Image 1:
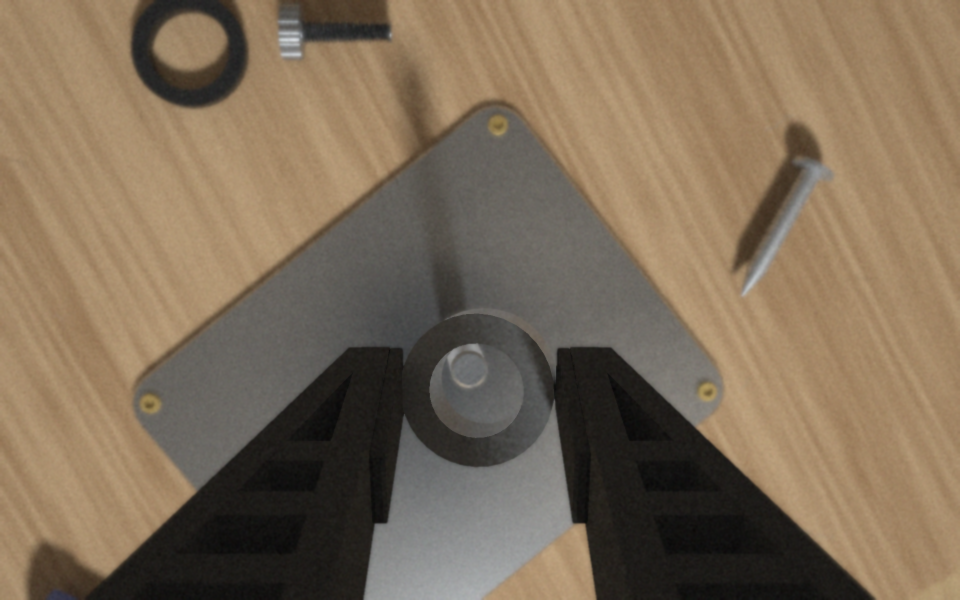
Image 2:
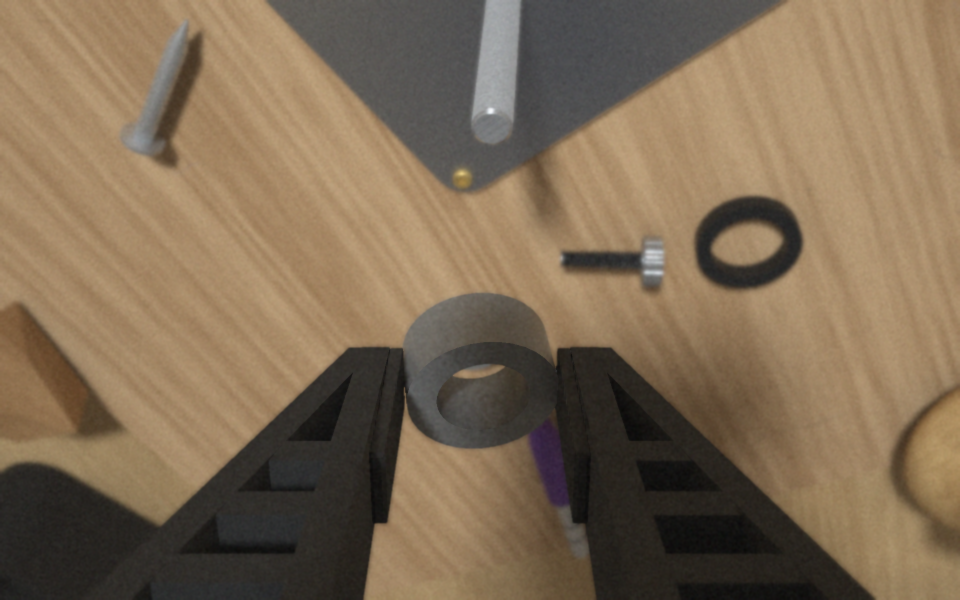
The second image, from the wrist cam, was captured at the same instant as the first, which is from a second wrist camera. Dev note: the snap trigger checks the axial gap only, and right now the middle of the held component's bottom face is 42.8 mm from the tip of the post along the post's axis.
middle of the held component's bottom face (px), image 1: (485, 379)
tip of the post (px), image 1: (469, 369)
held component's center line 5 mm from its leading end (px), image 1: (480, 385)
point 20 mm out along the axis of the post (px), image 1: (475, 387)
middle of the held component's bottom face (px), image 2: (474, 346)
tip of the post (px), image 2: (491, 128)
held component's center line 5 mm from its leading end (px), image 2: (479, 375)
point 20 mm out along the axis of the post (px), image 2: (484, 206)
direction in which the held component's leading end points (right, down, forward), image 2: [-0.12, -0.65, 0.75]
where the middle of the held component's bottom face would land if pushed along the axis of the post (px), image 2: (491, 153)
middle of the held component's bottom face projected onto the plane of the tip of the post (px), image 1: (469, 343)

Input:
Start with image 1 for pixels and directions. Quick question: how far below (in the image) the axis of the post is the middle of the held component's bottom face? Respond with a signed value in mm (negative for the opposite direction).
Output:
-4.5

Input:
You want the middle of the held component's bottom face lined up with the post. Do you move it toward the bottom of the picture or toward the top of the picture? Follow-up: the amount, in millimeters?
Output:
down, 4.5 mm

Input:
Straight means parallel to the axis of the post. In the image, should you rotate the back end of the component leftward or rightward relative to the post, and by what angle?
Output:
Rightward, 10°

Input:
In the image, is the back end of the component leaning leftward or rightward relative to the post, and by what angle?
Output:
Leftward, 10°

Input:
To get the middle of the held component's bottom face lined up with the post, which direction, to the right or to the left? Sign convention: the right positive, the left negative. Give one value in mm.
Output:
0.1
